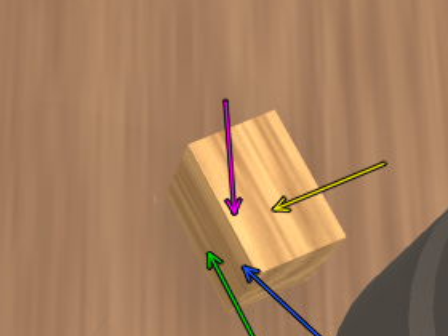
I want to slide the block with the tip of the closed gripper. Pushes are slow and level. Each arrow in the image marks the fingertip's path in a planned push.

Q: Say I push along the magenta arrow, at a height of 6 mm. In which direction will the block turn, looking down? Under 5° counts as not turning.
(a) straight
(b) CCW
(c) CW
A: a
